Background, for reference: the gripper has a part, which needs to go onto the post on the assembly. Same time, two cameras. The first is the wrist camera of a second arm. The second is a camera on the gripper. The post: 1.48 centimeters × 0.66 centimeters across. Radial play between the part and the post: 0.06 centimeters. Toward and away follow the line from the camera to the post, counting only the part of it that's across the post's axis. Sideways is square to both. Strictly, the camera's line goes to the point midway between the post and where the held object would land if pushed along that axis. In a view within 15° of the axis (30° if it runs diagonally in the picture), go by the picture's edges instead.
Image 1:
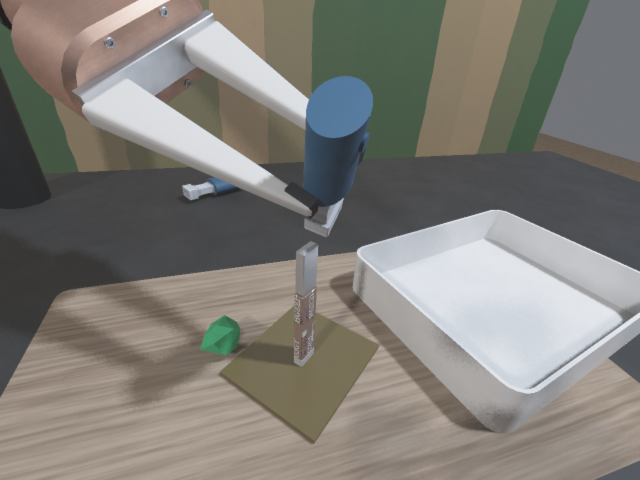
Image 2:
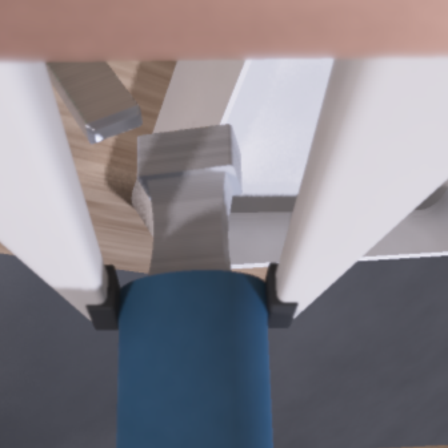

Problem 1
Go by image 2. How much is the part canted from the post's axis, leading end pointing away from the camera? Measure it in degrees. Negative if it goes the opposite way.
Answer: -10
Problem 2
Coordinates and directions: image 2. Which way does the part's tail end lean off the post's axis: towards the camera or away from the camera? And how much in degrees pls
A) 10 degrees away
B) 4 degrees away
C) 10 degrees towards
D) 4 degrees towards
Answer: A
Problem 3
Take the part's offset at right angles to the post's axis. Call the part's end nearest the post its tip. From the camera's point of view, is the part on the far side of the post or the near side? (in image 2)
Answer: The far side
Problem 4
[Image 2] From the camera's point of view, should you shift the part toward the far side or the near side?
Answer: The near side
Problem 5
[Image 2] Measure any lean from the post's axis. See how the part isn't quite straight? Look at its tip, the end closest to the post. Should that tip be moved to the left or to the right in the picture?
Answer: Left
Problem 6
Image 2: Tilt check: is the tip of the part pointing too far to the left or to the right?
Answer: right
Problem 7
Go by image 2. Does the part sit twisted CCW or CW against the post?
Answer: It sits twisted 12° CCW.
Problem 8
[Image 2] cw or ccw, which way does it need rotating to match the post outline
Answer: cw
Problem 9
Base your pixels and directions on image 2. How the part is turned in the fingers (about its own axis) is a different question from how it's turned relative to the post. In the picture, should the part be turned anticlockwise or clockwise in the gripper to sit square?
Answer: clockwise
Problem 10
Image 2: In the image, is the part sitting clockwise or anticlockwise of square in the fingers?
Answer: anticlockwise
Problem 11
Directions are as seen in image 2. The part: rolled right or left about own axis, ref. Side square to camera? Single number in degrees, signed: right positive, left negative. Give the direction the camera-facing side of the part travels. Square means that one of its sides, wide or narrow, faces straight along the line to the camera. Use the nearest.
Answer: -12
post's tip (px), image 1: [307, 246]
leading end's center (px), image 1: [323, 217]
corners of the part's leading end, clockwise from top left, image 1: [319, 198], [341, 207], [327, 238], [303, 228]
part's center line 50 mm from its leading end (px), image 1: [331, 162]
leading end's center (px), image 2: [190, 144]
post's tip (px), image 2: [117, 128]
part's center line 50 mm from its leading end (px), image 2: [192, 341]
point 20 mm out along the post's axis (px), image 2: [149, 175]
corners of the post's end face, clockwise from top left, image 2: [92, 130], [138, 113], [140, 126], [95, 143]
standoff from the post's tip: 0.0138 m
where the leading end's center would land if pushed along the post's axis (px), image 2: [166, 114]
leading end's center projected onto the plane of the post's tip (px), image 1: [321, 237]
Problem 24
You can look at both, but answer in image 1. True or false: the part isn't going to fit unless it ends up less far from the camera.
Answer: True
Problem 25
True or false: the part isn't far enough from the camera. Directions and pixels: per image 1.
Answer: False
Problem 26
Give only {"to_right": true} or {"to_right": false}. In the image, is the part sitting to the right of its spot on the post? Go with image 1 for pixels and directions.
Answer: {"to_right": true}
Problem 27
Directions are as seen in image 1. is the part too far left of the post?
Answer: no
